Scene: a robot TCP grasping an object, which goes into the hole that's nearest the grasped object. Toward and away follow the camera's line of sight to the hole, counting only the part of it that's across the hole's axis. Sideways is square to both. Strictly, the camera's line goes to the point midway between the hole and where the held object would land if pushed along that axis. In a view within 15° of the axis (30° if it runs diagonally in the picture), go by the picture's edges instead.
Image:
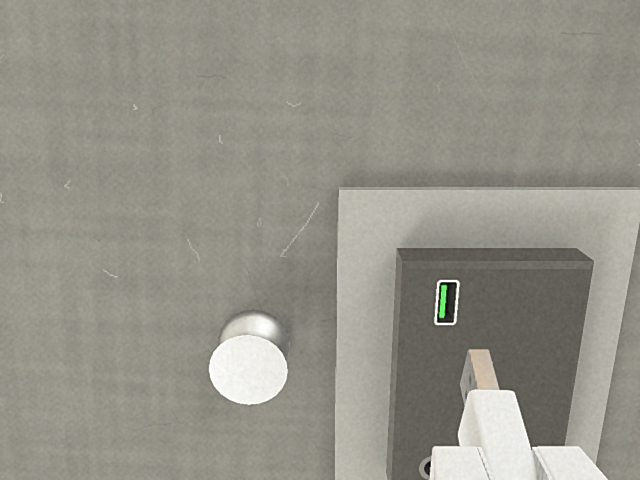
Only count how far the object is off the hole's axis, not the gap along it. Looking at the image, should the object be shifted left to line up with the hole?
No
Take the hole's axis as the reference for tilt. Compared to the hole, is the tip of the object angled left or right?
Right.
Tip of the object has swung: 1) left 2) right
2
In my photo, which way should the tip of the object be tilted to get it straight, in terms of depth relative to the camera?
Away from the camera
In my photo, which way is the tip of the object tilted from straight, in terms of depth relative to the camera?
Toward the camera
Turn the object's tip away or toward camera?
away
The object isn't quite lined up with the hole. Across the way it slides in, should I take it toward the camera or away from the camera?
away
